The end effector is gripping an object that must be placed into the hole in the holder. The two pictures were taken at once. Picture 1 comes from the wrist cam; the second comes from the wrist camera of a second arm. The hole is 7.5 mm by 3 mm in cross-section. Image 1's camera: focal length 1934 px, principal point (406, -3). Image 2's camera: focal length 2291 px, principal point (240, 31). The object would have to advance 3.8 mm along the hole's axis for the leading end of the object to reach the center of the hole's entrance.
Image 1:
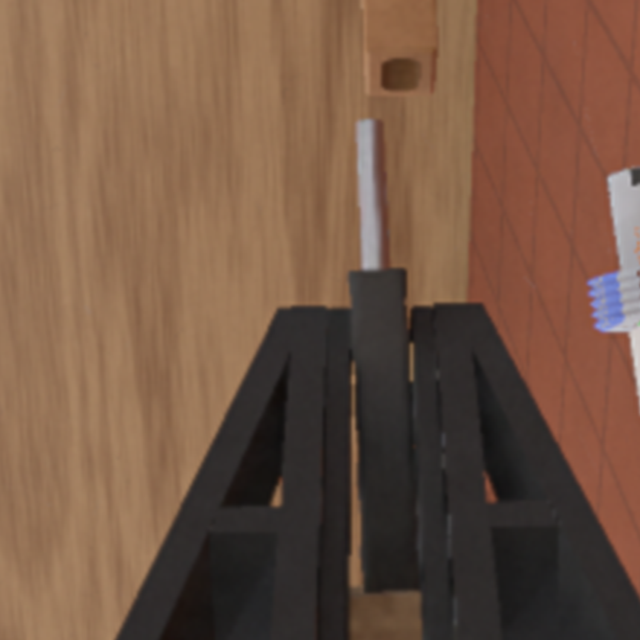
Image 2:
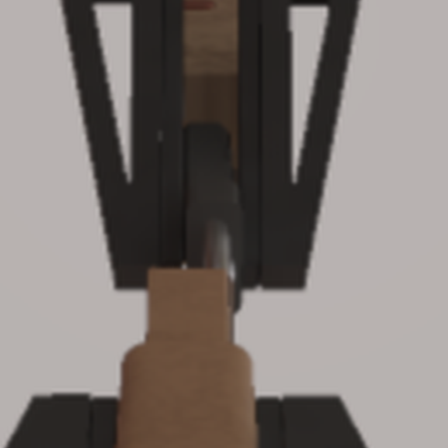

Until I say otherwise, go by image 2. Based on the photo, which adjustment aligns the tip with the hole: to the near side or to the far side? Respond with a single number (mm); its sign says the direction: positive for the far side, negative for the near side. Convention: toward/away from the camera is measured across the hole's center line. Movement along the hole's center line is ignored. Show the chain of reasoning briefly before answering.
Image 2: tip at (220, 312), hole at (187, 328)
Image 1: tip at (370, 127), hole at (400, 75)
Let g be the gap along the axis, d the offset away from image 2's camera, and s the offset to the right in image 2
s ≈ 2.4 mm
In image 2 it looks 1.1 mm out along the axis: 0.5 g - 0.87 d + 0.01 s = 1.1
In image 1 it looks 3.9 mm out along the axis: 0.94 g + 0.35 d - 0.01 s = 3.9
Solving: g = 3.8 mm, d = 1.0 mm
Answer: -1.0
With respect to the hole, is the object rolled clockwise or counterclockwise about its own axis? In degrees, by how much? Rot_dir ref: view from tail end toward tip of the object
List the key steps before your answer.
Across its tip, its midline runs from (206, 313) to (234, 312)
Matched to the hole, that would run from (206, 312) to (234, 312)
So it's rolled about 0°
Answer: 0°
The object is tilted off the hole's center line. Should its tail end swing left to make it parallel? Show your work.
Tip at (220, 312)
50 mm back along its center line: (197, 117)
If it were straight, that would be at (215, 44)
The difference has a component of 17.6 px left
At about 10.77 px/mm, that's 17.6 / 10.77 = 1.6 mm
Its tail end leans asin(1.6 / 50) = 2° that way, so its tip points right
Answer: No
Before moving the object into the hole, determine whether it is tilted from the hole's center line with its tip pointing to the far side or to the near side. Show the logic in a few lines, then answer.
Tip at (220, 312)
50 mm back along its center line: (197, 117)
If it were straight, that would be at (215, 44)
The difference has a component of 70.7 px to the far side
At about 9.86 px/mm, that's 70.7 / 9.86 = 7.2 mm
Its tail end leans asin(7.2 / 50) = 8° that way, so its tip points to the near side
Answer: Near side
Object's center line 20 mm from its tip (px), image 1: (382, 394)
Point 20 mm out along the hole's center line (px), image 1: (406, 333)
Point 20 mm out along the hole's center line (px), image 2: (188, 200)
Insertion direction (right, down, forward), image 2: [0.02, 0.38, -0.92]
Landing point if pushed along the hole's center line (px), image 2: (221, 339)
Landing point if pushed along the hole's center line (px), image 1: (369, 80)
